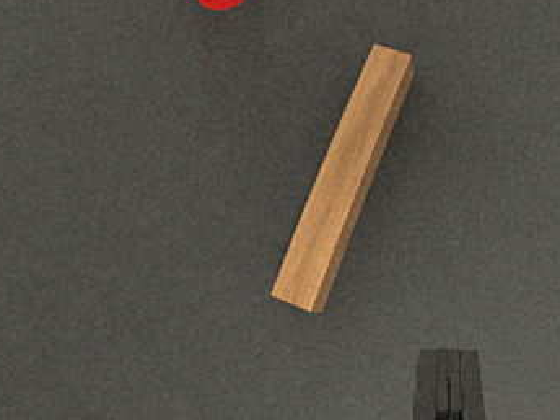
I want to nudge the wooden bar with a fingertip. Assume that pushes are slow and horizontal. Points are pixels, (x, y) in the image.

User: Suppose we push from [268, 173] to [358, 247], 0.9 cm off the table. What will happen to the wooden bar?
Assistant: It slides, and turns counterclockwise by about 25° (seen from above).
